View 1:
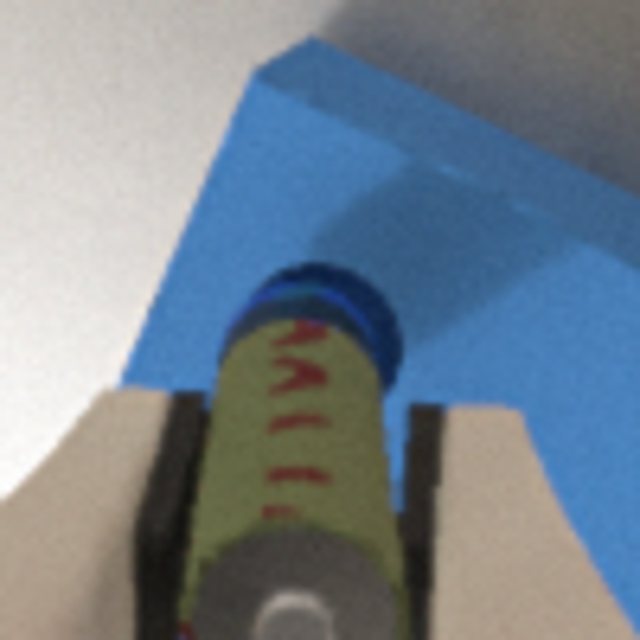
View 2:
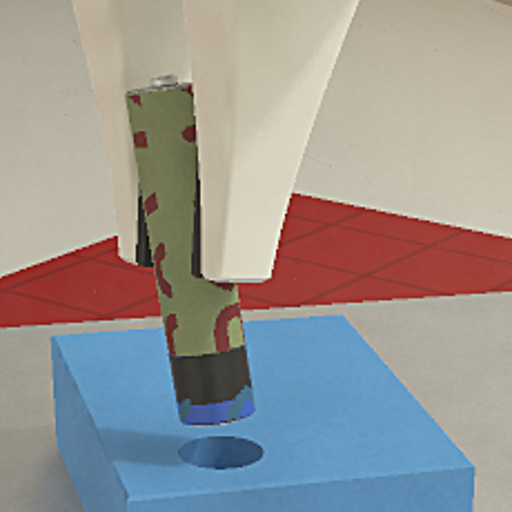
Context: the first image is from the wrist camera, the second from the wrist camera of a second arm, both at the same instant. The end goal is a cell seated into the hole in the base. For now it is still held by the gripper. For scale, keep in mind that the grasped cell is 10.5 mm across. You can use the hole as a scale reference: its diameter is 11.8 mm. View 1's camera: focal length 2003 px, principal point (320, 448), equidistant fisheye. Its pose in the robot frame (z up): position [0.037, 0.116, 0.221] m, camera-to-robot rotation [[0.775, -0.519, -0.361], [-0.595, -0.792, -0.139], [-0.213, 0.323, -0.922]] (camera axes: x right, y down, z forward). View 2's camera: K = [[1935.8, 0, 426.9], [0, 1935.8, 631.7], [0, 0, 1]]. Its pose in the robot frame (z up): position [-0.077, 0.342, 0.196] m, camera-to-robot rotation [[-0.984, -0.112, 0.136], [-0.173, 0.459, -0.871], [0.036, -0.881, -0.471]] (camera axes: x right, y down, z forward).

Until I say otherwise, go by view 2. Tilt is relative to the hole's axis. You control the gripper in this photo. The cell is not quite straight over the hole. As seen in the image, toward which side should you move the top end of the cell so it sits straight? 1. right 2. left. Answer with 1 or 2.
1
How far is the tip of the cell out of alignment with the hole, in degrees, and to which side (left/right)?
8 degrees, right
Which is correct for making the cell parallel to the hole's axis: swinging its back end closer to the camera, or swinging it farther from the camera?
Closer
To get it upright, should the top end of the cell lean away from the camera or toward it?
toward
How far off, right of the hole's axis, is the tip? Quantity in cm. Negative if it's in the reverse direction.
0.0
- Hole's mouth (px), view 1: (319, 345)
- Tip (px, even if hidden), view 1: (297, 358)
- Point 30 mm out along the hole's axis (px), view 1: (203, 493)
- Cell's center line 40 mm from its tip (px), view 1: (294, 590)
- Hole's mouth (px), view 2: (221, 452)
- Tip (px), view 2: (218, 417)
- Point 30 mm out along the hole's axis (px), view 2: (217, 240)
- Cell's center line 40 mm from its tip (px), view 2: (169, 118)
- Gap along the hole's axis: 0.5 cm
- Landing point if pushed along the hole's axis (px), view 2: (218, 454)
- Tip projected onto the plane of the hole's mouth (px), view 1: (315, 336)
